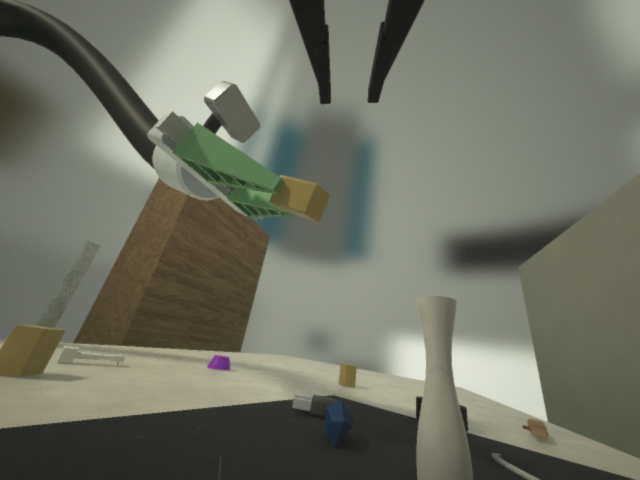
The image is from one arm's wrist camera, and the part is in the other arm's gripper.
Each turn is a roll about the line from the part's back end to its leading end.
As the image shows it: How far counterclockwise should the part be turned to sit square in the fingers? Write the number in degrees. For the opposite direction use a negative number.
-14
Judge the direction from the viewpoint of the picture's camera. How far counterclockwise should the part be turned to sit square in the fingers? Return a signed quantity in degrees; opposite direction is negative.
-14
